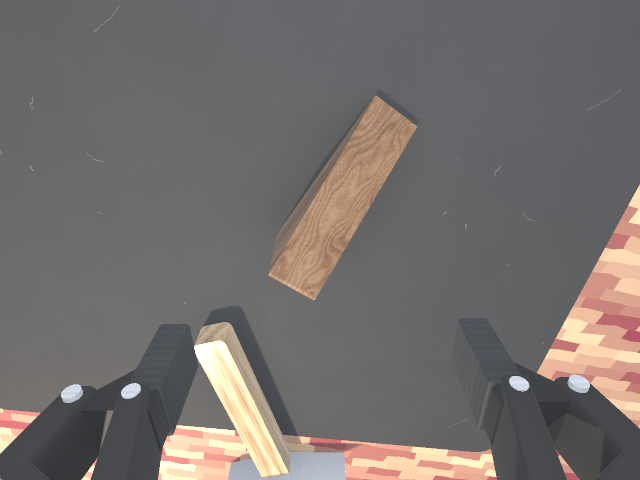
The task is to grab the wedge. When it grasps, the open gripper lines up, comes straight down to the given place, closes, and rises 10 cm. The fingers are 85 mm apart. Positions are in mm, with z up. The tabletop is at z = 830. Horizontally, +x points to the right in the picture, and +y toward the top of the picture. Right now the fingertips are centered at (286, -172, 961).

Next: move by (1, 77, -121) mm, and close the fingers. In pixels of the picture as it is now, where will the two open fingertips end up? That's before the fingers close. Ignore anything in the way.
(240, 67) and (406, 63)

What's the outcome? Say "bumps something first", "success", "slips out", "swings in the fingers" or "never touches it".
never touches it

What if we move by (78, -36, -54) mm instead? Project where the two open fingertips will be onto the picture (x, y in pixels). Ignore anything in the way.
(393, 323) and (565, 319)

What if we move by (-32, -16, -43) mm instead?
(155, 307) and (346, 303)

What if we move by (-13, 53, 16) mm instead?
(86, 220) and (456, 212)
